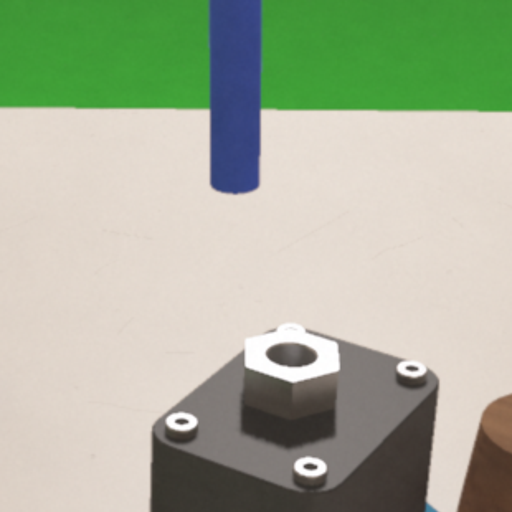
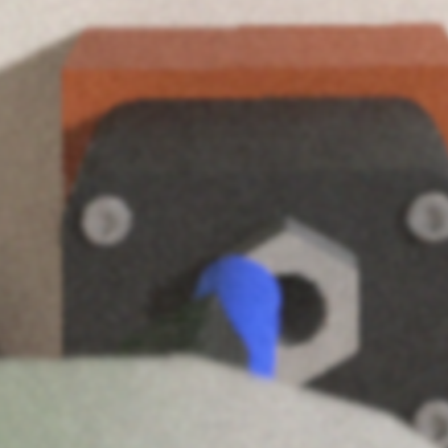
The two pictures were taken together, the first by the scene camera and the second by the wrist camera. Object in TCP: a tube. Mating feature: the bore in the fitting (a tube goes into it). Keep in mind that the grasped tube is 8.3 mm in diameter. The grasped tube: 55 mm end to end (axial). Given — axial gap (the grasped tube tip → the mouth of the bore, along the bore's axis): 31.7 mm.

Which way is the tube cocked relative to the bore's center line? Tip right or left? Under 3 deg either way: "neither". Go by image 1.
neither
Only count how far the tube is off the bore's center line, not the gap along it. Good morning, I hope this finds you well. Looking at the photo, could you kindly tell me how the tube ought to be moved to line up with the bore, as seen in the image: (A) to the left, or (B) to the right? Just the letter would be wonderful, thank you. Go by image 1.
B
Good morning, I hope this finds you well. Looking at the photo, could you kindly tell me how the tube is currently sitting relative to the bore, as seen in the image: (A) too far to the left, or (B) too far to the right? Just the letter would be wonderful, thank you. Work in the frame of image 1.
A
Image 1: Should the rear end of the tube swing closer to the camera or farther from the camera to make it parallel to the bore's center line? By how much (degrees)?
1 deg farther
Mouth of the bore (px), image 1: [291, 354]
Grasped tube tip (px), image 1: [235, 183]
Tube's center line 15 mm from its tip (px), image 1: [235, 98]
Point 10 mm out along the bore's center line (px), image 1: [295, 303]
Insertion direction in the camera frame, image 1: [-0.03, 0.89, 0.46]
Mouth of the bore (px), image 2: [288, 310]
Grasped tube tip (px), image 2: [237, 298]
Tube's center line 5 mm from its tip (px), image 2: [235, 310]
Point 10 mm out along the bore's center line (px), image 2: [289, 334]
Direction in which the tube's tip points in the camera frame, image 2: [0.06, 0.04, 1.00]
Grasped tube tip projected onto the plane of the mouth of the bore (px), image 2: [239, 227]
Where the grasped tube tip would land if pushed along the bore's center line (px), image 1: [227, 351]
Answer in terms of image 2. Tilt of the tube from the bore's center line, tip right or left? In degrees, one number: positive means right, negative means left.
2
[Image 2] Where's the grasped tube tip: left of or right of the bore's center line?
Left
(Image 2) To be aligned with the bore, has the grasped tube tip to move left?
No
